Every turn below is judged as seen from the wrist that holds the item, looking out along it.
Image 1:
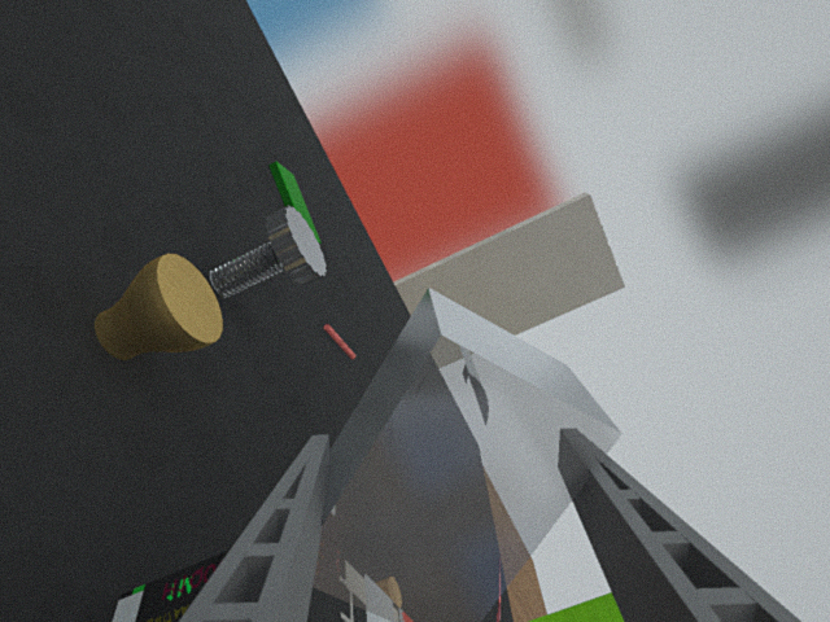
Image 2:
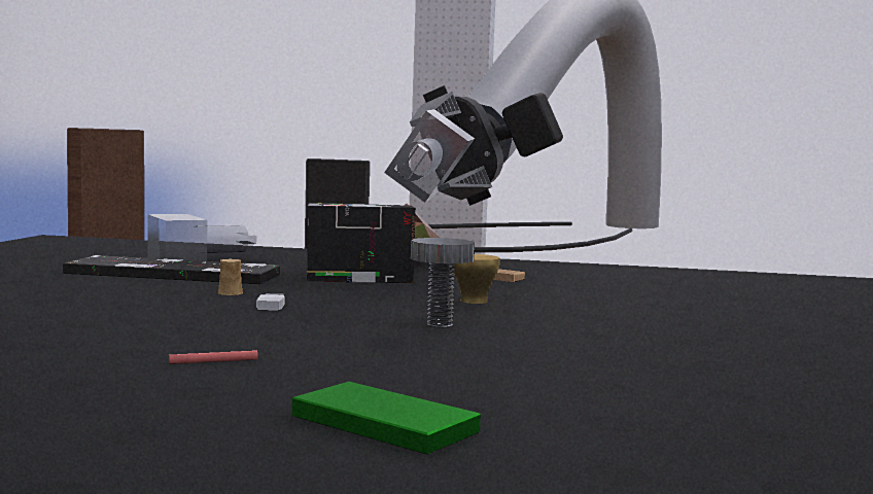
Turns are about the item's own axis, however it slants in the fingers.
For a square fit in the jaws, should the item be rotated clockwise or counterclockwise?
counterclockwise
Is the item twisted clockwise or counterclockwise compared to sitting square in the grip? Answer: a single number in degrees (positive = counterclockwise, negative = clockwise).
-31.2
